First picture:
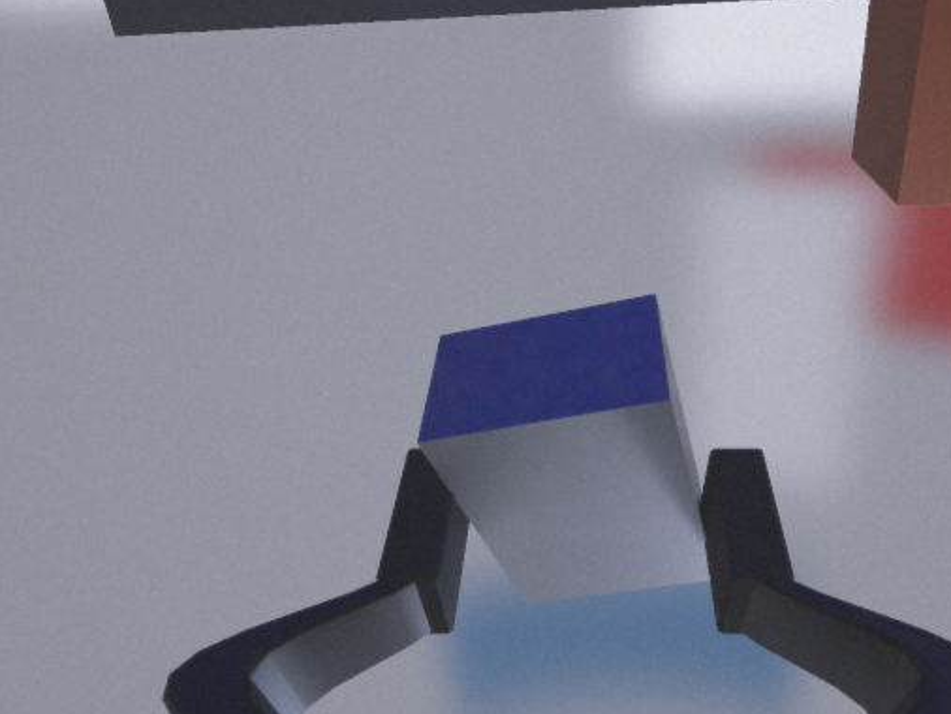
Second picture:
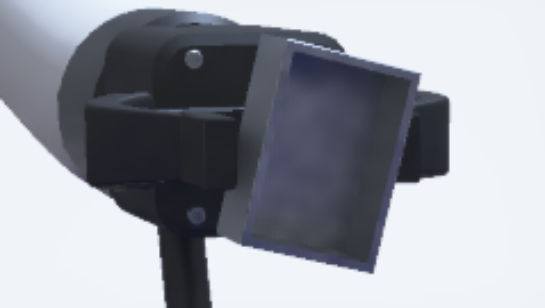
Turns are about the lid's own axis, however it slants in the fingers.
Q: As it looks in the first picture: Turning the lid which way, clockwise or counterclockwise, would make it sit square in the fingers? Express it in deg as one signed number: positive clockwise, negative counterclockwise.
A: 14
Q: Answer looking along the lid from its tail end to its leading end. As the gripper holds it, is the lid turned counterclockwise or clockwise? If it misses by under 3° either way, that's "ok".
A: Counterclockwise
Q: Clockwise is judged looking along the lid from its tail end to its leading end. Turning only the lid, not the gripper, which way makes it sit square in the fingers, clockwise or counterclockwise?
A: Clockwise
